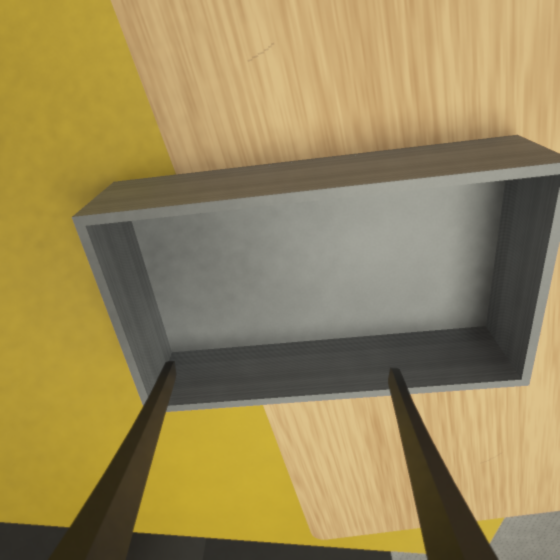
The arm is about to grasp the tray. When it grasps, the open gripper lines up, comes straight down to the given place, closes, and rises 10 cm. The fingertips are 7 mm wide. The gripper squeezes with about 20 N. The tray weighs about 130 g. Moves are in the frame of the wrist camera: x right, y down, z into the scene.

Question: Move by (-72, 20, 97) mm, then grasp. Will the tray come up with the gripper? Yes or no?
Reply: No

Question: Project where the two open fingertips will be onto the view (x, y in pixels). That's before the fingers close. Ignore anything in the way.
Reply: (87, 368) and (212, 372)
